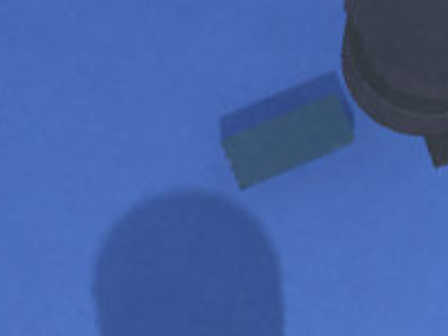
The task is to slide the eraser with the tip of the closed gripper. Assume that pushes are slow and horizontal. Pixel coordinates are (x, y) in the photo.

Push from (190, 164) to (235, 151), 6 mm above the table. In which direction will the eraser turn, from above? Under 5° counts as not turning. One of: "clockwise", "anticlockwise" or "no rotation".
no rotation
